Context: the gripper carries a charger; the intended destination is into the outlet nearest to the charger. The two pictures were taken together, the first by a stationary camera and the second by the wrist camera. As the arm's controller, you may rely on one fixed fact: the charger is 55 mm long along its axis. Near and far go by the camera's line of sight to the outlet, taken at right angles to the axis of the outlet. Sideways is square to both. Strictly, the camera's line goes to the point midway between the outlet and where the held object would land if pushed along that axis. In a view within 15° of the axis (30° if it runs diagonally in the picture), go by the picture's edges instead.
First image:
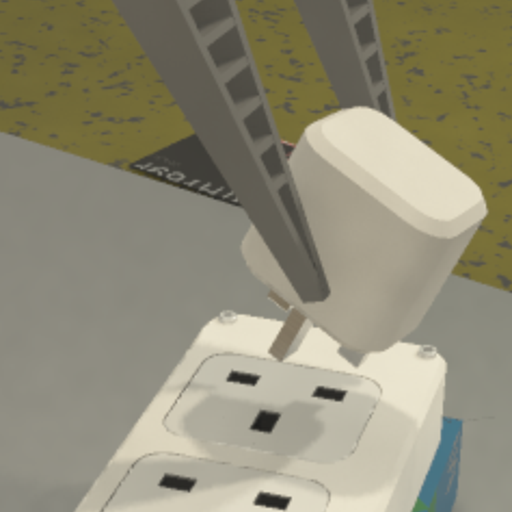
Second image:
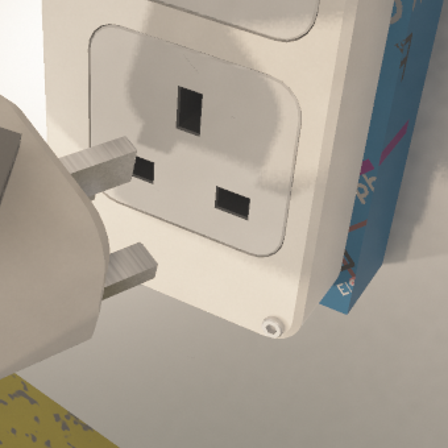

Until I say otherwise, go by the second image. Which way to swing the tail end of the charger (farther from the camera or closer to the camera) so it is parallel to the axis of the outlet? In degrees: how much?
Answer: Closer, 16 degrees
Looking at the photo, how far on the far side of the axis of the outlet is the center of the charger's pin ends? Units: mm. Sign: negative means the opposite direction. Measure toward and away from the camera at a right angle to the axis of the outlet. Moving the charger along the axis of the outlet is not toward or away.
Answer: +4.1
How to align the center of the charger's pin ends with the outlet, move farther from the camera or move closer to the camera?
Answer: Closer
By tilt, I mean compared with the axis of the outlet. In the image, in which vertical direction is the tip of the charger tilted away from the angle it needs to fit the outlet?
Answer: Down
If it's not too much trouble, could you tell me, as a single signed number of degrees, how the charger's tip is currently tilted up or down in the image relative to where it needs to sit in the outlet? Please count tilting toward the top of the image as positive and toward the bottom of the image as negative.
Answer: -18°
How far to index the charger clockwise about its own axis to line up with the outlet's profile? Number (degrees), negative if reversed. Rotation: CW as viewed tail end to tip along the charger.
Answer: -14
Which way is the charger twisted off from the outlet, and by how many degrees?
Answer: Clockwise, 14°
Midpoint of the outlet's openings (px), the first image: (274, 405)
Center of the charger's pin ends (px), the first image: (296, 342)
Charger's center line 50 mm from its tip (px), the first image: (393, 177)
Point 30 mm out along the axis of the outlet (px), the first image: (280, 291)
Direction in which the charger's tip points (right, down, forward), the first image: [-0.47, 0.83, 0.30]
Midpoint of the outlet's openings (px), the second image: (186, 145)
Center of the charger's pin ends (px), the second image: (124, 186)
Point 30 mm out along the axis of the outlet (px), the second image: (101, 220)
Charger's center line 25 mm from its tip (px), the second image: (4, 230)
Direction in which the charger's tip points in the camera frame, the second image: [0.79, -0.36, 0.50]
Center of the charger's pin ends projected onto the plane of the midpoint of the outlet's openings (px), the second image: (169, 148)
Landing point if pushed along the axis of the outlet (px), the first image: (293, 403)
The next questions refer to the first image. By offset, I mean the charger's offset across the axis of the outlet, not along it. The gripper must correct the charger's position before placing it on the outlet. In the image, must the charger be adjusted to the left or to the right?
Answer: To the left
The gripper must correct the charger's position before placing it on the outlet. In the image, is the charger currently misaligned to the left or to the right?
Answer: To the right
